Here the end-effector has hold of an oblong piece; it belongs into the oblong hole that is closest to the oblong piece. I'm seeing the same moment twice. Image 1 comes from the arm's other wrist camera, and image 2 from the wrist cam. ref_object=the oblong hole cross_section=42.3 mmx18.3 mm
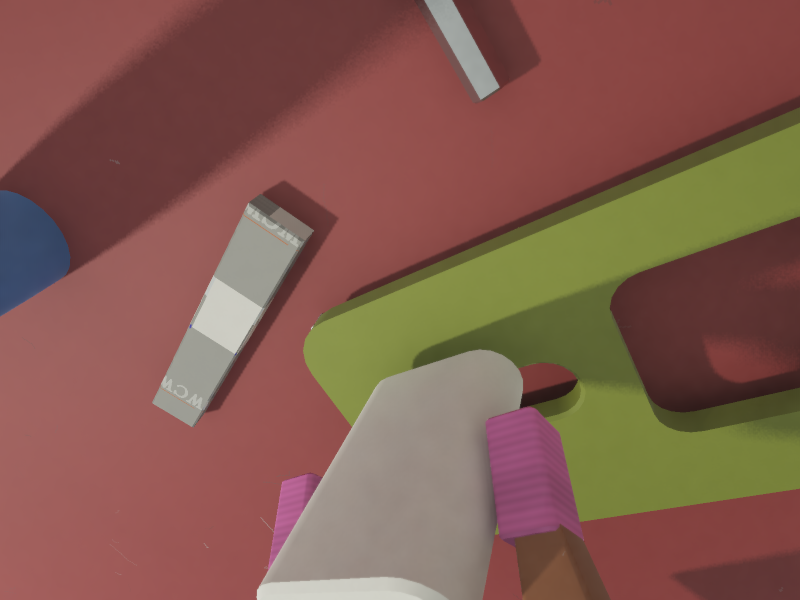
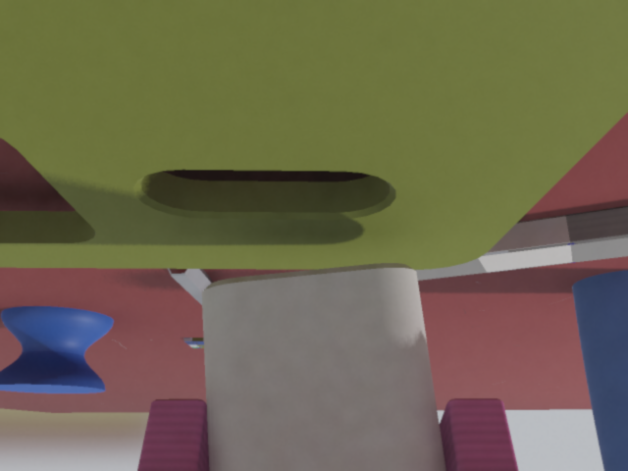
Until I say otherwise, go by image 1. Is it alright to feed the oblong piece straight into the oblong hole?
Not yet. Tilt the oblong piece's rear end 7 deg right, pivoting on its leading end. Roll it 3 deg clockwise, as seen from its rear end. Shift the oblong piece 15.3 mm right and 10.7 mm away from the camera. Then push it straight in.
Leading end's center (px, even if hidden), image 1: (444, 389)
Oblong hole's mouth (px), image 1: (502, 404)
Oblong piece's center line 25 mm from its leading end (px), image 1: (415, 462)
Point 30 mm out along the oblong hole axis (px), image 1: (497, 495)
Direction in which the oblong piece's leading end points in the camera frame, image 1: [0.33, -0.48, 0.81]
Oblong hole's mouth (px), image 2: (266, 197)
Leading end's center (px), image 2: (308, 278)
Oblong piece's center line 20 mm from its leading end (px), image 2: (319, 384)
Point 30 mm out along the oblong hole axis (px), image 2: (260, 377)
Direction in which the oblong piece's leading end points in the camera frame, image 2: [-0.10, -0.96, 0.27]
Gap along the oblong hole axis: 9.5 mm
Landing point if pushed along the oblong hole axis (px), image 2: (309, 232)
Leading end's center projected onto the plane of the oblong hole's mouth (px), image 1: (449, 365)
